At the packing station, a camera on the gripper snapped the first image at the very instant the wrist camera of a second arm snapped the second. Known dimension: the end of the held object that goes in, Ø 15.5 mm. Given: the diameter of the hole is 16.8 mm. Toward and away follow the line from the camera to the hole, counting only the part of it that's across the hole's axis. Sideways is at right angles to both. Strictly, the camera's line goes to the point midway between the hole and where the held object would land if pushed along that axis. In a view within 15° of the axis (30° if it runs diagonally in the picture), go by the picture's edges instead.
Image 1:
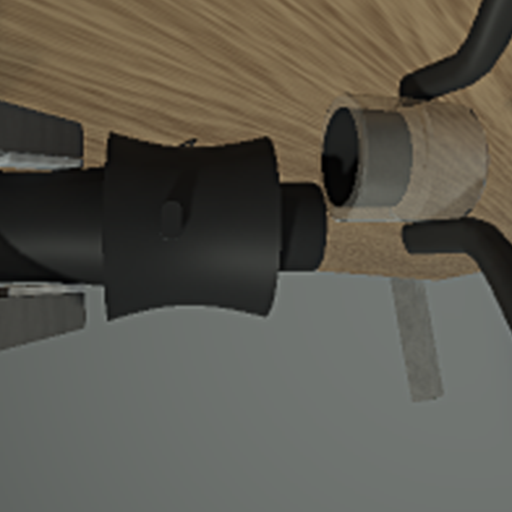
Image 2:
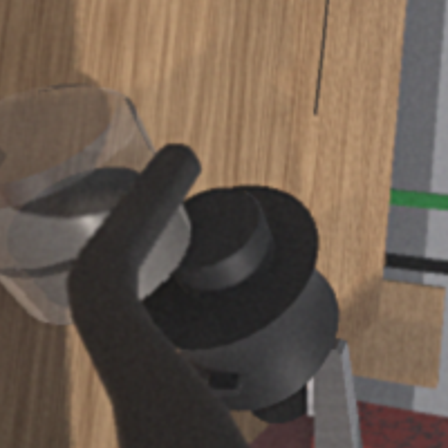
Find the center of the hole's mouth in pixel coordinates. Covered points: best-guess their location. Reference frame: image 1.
[339, 157]
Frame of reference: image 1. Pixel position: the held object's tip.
[315, 227]
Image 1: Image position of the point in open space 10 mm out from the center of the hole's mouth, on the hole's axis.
[281, 155]
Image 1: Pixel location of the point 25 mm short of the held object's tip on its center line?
[171, 226]
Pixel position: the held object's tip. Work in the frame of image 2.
[209, 224]
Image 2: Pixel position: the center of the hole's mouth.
[110, 254]
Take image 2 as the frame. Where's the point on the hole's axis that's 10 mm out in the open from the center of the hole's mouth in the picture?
[136, 294]
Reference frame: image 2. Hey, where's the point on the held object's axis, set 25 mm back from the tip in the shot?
[248, 301]
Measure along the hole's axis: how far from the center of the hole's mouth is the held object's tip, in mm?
1.8 mm
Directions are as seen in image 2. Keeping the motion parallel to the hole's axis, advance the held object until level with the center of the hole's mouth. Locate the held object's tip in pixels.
[206, 217]
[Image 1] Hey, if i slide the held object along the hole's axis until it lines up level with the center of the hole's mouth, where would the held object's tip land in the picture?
[325, 226]
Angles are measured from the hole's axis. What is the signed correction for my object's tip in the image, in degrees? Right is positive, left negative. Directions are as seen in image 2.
2°
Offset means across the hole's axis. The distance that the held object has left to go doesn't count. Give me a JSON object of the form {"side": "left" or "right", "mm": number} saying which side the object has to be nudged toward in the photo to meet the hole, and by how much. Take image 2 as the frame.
{"side": "left", "mm": 13.0}
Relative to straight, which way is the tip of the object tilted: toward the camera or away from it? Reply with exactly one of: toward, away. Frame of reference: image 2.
toward
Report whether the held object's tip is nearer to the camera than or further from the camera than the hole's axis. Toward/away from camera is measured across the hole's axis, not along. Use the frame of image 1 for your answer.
Further
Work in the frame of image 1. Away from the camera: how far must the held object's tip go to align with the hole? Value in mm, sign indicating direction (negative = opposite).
-5.8
